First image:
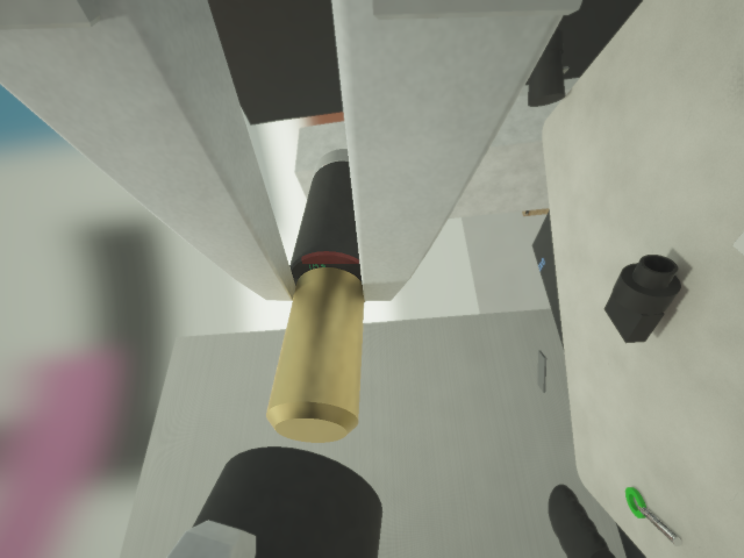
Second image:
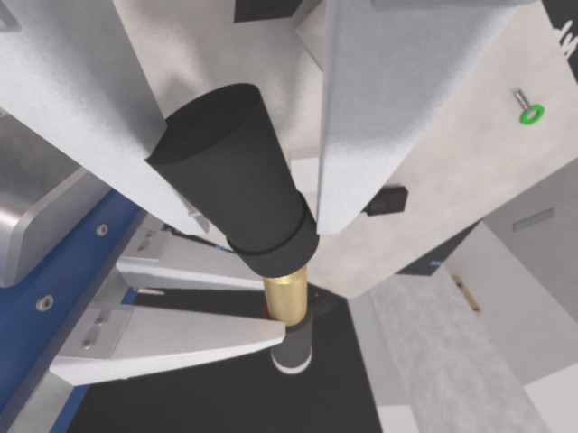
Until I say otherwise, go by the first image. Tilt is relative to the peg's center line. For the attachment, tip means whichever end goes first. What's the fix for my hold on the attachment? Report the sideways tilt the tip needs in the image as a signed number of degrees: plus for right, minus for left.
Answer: -10°

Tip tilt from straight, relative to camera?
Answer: 16° away from the camera.
